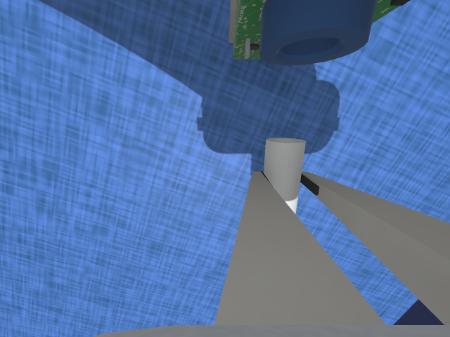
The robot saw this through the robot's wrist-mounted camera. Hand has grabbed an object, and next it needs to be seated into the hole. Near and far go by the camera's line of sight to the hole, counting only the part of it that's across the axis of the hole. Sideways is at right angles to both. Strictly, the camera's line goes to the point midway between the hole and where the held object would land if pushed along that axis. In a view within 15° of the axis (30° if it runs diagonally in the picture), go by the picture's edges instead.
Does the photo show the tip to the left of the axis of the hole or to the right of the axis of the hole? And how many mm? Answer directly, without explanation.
Left, 5.7 mm

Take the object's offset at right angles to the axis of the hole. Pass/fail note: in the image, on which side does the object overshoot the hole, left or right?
Left

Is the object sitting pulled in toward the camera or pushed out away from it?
Pushed out away from the camera, 16.1 mm.

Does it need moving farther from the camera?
No.
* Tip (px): (285, 140)
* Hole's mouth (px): (307, 51)
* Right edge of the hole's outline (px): (338, 47)
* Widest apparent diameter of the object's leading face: 40 px
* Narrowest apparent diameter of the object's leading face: 5 px
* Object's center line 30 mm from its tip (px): (280, 187)
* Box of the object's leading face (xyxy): [266, 137, 305, 142]
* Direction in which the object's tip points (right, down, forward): [0.00, -0.96, -0.29]

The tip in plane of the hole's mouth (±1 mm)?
No
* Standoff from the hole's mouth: 39.4 mm
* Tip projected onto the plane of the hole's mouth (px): (293, 63)
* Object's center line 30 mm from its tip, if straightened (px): (280, 187)
